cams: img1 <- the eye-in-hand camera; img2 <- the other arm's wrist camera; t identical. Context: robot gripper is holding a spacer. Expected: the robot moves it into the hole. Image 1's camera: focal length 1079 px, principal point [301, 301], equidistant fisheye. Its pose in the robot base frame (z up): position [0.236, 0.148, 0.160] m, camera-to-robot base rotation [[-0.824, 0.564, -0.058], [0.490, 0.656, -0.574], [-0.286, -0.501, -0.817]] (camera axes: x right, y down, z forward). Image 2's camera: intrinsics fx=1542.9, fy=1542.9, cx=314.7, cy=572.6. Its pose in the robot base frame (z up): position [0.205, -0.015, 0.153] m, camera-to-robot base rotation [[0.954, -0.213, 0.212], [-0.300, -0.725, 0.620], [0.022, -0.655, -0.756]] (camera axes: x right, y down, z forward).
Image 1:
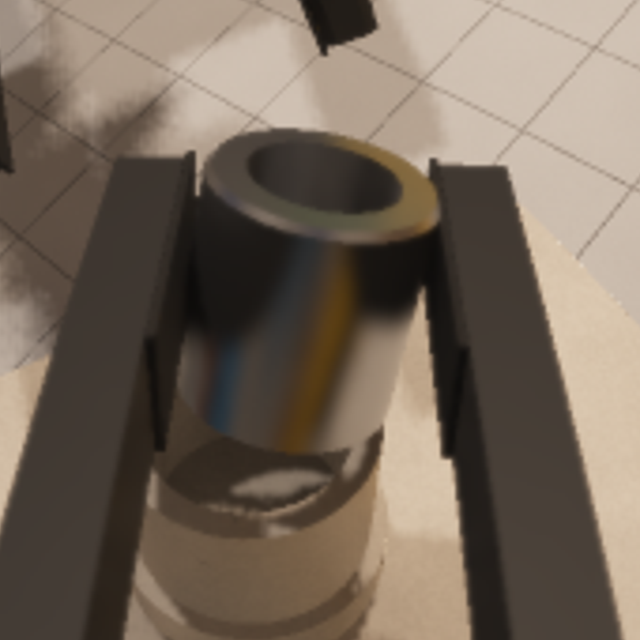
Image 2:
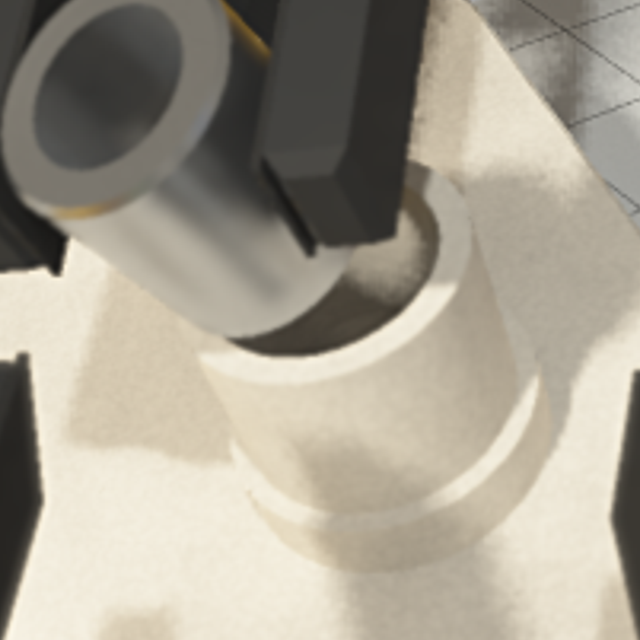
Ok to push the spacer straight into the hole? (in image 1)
Not yet. Tilt the spacer's back end 9.6° left and 16.4° toward the camera, pivoting on its leading end. Move the spacer 3.6 mm left. Then push it straight in.
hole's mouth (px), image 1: [247, 420]
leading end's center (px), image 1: [283, 382]
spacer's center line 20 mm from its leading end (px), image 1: [320, 201]
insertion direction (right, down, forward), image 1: [-0.01, 0.66, 0.75]
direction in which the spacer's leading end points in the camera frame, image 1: [-0.17, 0.84, 0.52]
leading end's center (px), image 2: [260, 224]
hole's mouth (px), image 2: [320, 263]
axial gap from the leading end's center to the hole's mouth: 5.8 mm
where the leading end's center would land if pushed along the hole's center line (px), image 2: [282, 270]
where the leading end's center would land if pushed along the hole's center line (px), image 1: [283, 417]
